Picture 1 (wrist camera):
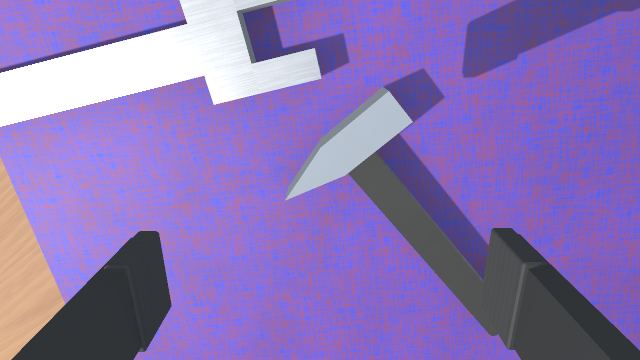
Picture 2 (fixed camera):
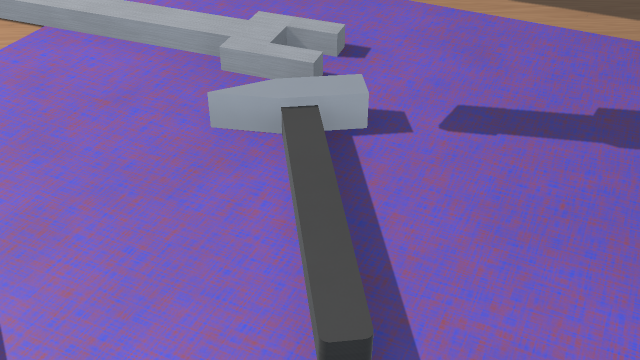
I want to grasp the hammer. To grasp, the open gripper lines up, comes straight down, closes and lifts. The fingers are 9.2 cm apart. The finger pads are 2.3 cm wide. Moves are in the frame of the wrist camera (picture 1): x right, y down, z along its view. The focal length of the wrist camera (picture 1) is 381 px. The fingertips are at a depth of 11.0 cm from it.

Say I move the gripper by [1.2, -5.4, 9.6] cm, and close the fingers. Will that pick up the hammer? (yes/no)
yes
